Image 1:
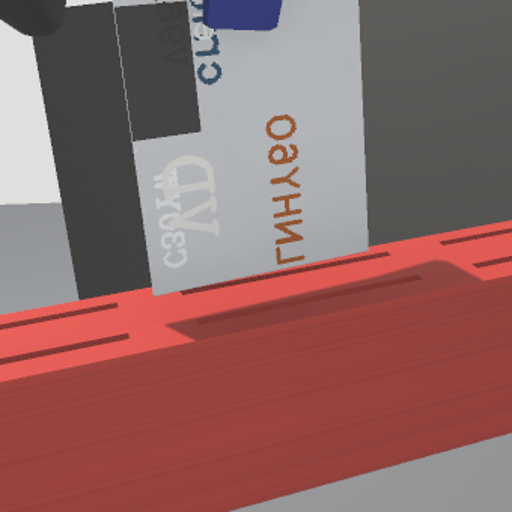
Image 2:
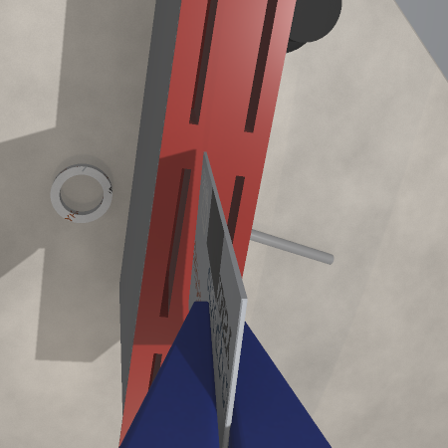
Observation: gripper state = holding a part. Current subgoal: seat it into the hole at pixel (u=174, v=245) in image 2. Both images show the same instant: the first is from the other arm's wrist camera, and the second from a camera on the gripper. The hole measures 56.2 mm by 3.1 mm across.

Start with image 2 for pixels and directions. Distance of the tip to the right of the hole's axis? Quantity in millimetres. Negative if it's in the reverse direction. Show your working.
Tip at (197, 230), hole at (174, 245)
Gap along the axis ≈ 6.3 mm
Pushed straight in, it lands at (196, 222)
Its miss has a component of 22.7 px to the right
Scale that way ≈ 2.89 px/mm
Offset = 22.7 / 2.89 = 7.9 mm
So: 7.9

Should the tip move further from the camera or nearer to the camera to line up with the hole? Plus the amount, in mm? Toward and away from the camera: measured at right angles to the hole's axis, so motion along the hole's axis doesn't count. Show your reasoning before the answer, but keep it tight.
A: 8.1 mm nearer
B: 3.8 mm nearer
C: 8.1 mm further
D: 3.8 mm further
Image 2: tip at (197, 230), hole at (174, 245)
Image 1: tip at (266, 272), hole at (313, 298)
Let g be the gap along the axis, d the offset away from image 2's camera, and s the offset to the right in image 2
s ≈ 7.9 mm
In image 2 it looks -4.9 mm out along the axis: 0.43 g + 0.9 d - 0.05 s = -4.9
In image 1 it looks 7.0 mm out along the axis: 0.91 g + 0.2 d + 0.35 s = 7.0
Solving: g = 6.4 mm, d = -8.1 mm
So: C

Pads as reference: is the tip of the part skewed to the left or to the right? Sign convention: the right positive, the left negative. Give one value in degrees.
-1

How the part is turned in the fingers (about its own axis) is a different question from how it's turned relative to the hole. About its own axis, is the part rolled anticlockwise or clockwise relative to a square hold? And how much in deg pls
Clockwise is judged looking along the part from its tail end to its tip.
3° clockwise

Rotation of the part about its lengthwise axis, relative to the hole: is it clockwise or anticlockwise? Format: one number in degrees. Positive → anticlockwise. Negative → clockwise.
3

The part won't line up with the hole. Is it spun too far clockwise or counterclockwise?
It's spun 3° too far counterclockwise.

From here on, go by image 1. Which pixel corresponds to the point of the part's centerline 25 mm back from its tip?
(257, 170)

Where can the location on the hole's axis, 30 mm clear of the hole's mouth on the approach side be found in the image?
(305, 176)

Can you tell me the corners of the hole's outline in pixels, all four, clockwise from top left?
(195, 319), (417, 274), (423, 279), (198, 324)

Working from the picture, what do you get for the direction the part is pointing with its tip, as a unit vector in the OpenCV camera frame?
[0.05, 0.93, 0.36]

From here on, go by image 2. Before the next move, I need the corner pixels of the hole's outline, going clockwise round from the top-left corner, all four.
(182, 168), (191, 169), (168, 317), (159, 316)

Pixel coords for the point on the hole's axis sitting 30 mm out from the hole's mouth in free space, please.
(174, 291)

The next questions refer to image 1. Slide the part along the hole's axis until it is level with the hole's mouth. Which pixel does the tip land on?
(268, 296)

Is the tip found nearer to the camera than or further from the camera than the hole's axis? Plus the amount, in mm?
3.2 mm further

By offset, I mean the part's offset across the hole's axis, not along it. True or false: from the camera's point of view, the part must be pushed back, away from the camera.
False
